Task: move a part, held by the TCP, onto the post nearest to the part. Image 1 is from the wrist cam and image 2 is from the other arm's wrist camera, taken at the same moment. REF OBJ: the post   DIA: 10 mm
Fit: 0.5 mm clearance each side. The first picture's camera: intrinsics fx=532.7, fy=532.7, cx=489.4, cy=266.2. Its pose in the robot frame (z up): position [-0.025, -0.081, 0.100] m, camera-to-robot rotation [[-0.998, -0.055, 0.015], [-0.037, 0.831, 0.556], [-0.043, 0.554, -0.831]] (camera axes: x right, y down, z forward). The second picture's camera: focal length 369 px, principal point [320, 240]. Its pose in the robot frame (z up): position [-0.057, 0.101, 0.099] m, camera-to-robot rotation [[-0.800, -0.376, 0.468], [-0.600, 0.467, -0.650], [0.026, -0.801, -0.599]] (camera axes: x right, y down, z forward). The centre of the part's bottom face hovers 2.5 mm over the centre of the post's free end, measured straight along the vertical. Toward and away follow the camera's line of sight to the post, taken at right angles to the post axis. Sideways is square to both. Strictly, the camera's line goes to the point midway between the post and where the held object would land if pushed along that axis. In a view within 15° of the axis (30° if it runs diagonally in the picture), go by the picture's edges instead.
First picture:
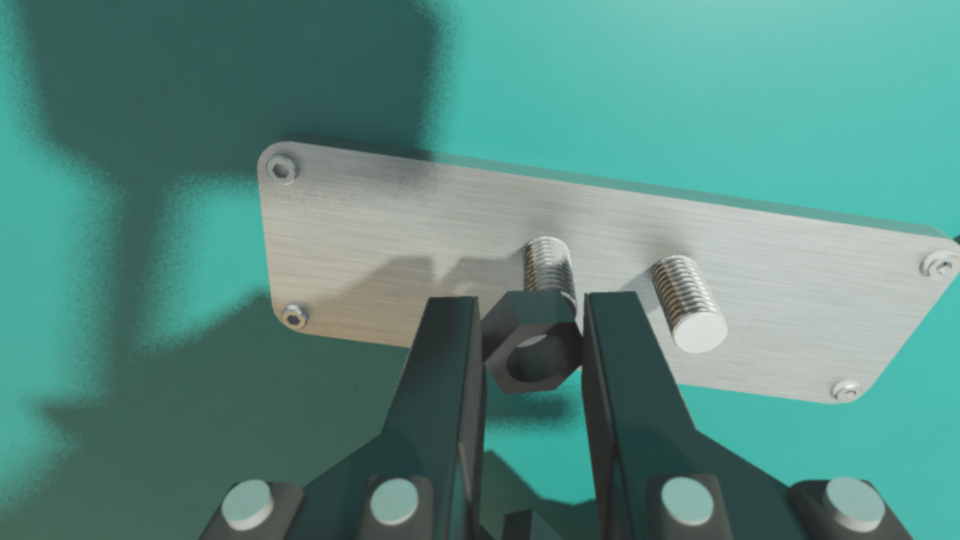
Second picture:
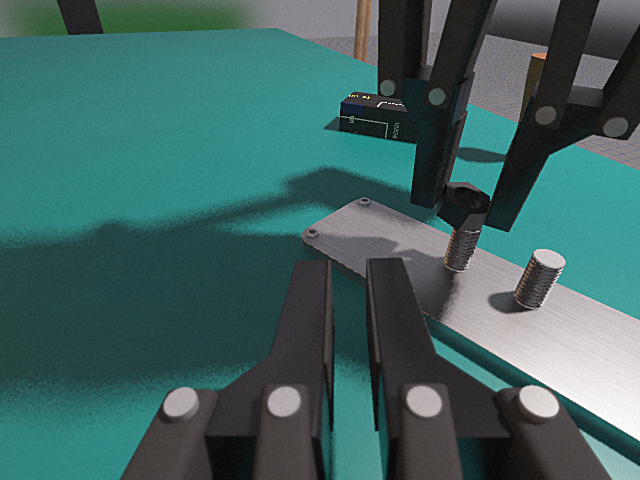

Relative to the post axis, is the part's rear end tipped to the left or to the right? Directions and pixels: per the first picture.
Right

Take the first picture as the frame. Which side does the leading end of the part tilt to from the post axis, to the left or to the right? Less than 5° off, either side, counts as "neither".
Left

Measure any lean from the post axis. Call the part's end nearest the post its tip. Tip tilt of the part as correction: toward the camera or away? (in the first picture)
As correction, the tip should be tilted 5° away from the camera.

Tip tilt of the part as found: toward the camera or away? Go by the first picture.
As found, the tip is tilted 5° toward the camera.

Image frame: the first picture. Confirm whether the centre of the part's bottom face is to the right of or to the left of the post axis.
Left

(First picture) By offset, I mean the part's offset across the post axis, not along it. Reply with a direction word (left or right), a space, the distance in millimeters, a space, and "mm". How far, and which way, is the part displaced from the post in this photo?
left 4.7 mm

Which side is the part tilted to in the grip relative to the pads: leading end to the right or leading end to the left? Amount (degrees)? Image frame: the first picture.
15° left
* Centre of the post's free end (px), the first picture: [551, 313]
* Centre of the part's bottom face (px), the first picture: [524, 324]
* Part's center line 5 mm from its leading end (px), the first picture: [532, 344]
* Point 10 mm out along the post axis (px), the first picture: [554, 352]
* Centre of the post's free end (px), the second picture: [468, 223]
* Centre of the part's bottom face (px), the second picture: [457, 214]
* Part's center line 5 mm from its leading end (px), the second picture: [463, 204]
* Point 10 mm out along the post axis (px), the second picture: [476, 199]
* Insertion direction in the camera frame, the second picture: [-0.03, 0.80, 0.60]
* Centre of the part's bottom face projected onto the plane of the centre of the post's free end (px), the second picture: [455, 220]
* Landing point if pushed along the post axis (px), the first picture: [524, 315]

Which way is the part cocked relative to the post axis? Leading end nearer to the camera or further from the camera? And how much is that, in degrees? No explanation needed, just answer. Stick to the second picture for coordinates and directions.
6° further

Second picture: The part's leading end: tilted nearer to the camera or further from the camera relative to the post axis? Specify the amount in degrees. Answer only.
6° further
